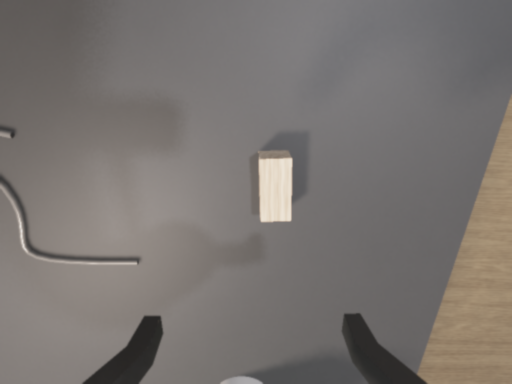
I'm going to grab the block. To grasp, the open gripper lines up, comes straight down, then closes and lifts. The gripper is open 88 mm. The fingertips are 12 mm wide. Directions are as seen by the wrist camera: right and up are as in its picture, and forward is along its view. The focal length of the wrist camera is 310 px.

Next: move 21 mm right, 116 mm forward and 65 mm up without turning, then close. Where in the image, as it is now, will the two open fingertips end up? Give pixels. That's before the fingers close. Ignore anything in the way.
(227, 190) and (329, 190)

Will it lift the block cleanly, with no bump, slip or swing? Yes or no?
Yes

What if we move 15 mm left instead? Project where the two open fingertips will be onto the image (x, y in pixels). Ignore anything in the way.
(131, 324) and (312, 322)

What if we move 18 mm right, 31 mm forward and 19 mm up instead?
(209, 268) and (358, 267)

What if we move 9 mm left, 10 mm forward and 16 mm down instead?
(150, 347) and (320, 345)

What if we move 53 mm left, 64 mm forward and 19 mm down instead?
(113, 312) and (240, 310)

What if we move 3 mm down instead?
(162, 330) and (342, 328)

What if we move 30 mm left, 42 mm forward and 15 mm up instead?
(134, 272) and (275, 270)

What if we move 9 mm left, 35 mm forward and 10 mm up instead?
(164, 283) and (310, 281)
